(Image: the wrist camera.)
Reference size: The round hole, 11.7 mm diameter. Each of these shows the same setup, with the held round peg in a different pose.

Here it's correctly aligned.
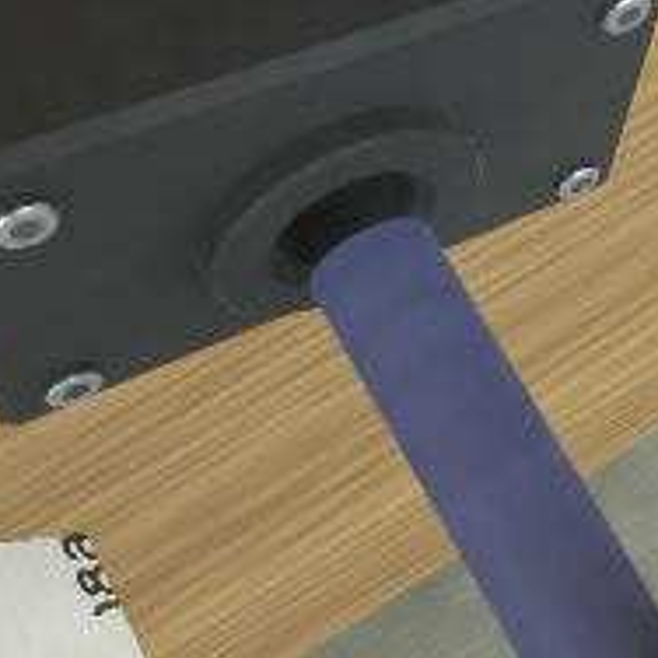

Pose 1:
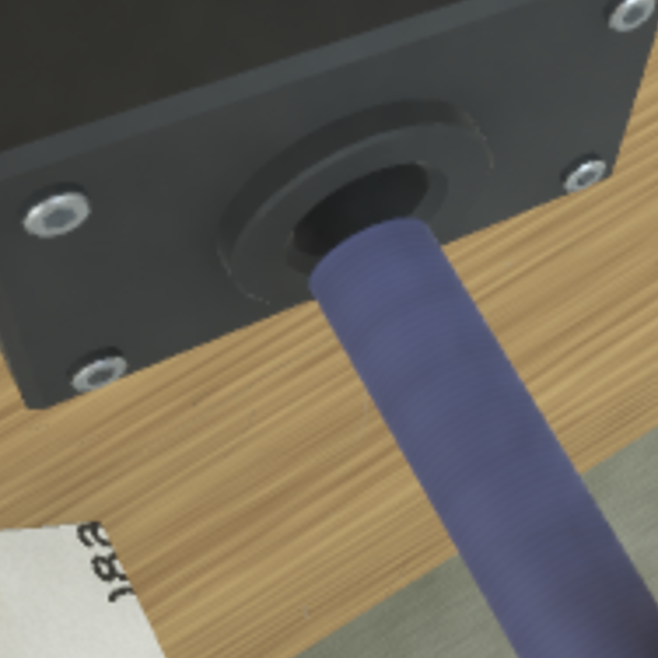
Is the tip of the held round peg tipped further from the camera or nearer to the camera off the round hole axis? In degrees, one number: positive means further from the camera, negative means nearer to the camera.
0

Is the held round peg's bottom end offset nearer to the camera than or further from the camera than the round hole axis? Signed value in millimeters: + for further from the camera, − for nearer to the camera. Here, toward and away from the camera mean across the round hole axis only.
-3.5

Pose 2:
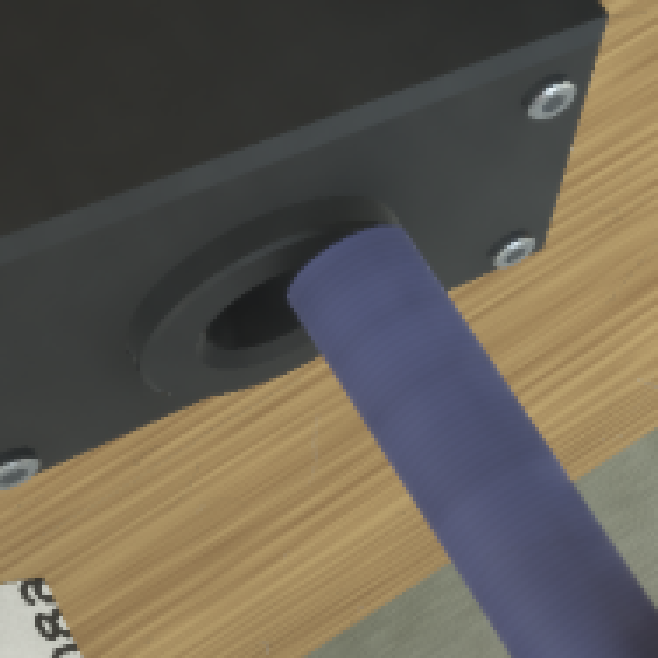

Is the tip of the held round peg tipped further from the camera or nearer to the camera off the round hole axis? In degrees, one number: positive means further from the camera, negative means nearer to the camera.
-2

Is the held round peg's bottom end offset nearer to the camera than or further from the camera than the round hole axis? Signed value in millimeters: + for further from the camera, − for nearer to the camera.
-6.5

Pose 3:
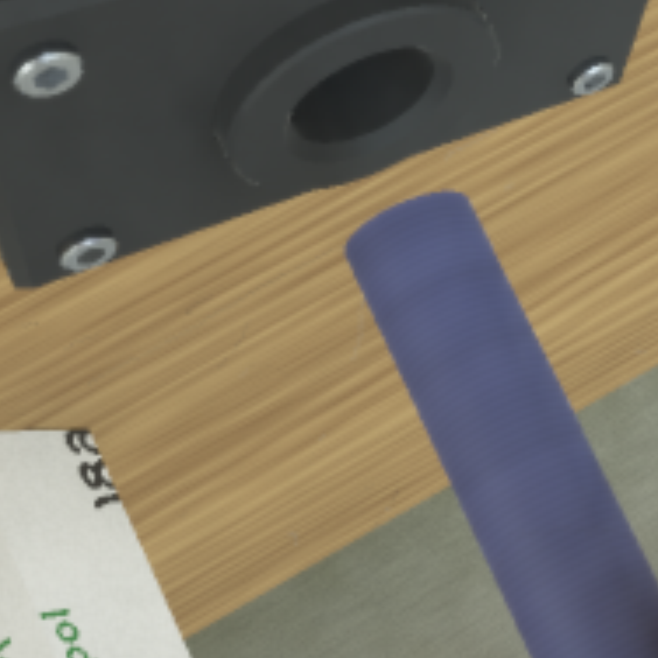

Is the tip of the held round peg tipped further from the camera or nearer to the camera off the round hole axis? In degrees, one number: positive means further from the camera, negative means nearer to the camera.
-2

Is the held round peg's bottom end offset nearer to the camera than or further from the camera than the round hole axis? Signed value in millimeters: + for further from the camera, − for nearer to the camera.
-0.2

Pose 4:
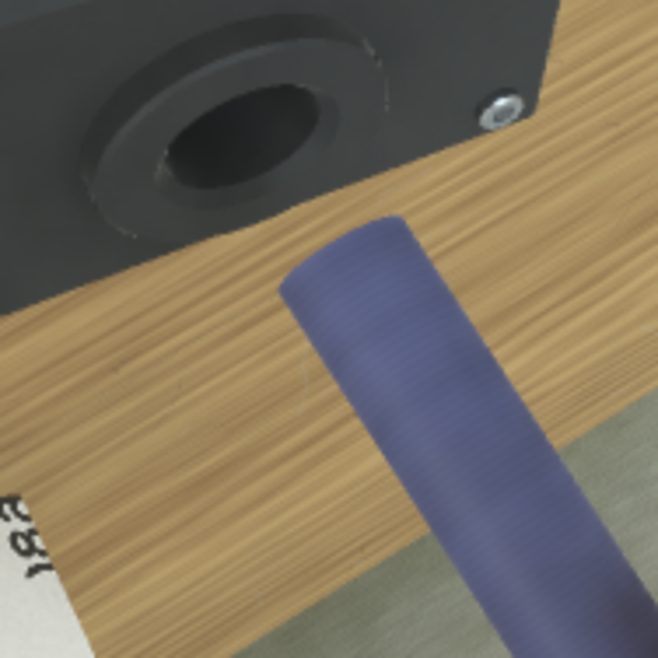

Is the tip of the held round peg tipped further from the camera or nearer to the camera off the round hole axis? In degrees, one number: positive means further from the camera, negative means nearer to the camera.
-13

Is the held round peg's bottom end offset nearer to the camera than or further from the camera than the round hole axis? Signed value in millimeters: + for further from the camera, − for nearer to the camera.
-1.2

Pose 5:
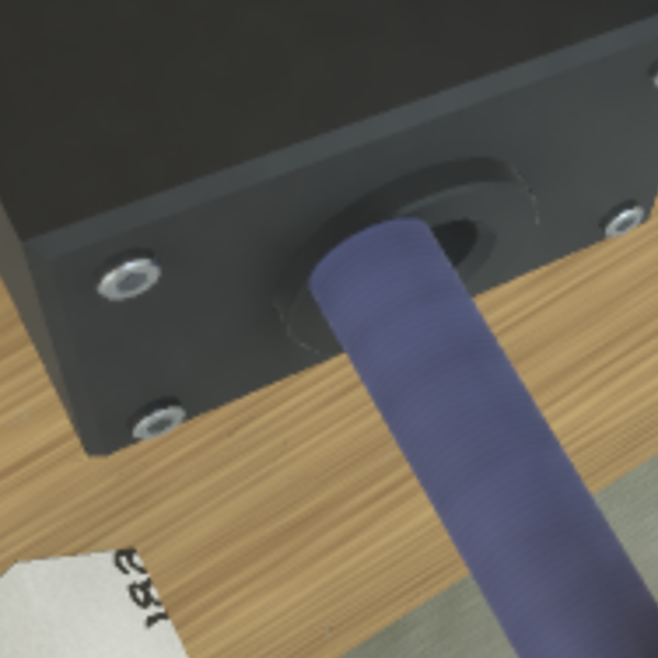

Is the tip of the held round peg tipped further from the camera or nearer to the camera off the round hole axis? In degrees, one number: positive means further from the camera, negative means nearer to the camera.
0

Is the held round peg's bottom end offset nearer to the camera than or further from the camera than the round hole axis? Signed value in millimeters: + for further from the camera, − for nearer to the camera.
-8.2

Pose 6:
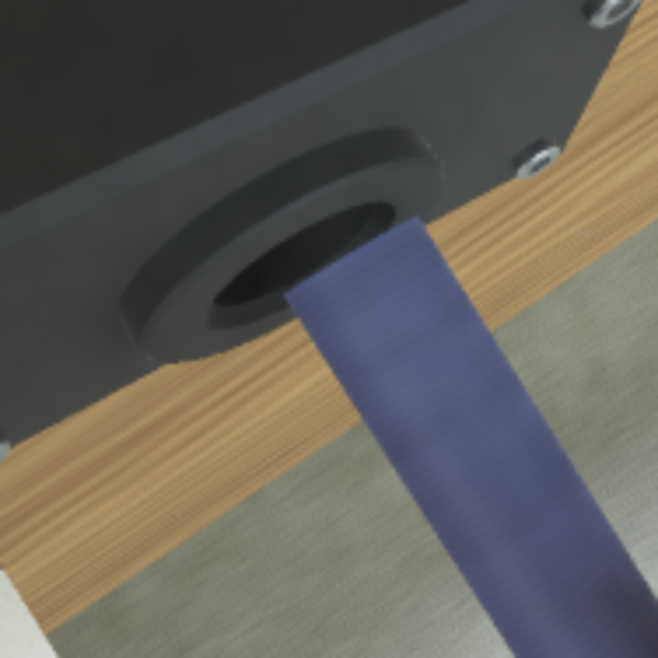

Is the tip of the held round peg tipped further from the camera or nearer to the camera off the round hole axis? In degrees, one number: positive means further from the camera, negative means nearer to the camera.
-14

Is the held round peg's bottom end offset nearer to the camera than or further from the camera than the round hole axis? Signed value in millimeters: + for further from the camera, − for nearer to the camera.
-0.9

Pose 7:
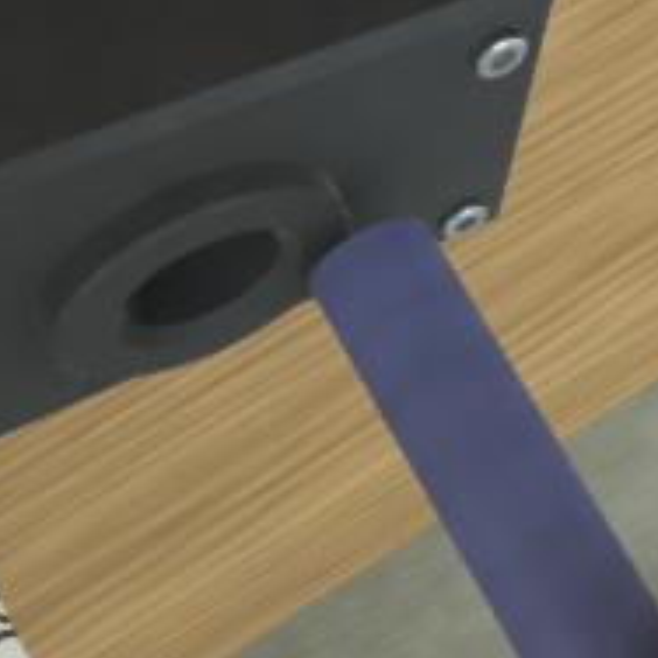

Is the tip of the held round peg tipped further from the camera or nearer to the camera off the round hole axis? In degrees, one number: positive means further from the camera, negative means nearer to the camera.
+2

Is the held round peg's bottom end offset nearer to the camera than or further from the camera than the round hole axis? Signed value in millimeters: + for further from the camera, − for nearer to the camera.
+3.8
